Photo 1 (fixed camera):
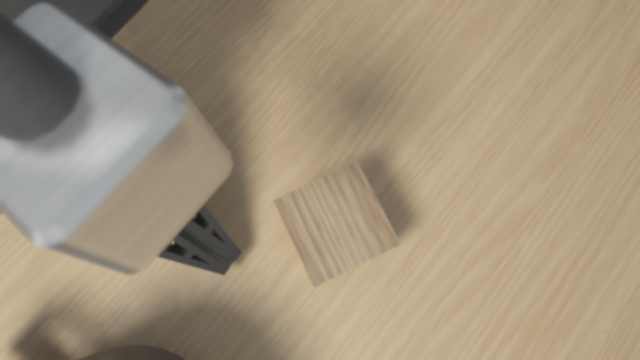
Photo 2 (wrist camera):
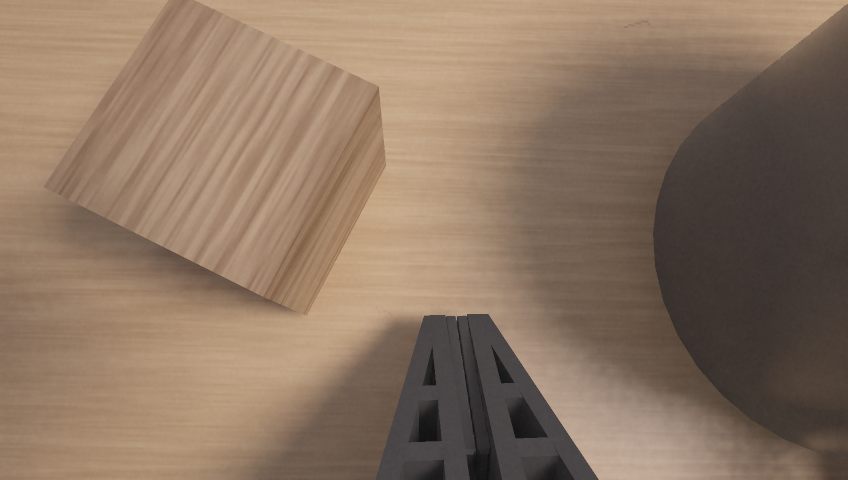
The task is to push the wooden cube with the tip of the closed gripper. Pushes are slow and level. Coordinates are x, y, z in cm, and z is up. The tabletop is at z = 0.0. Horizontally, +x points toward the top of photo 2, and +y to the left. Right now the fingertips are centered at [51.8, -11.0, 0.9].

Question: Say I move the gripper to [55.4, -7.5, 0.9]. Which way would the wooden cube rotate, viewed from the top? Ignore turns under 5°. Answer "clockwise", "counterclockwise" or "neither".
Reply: counterclockwise
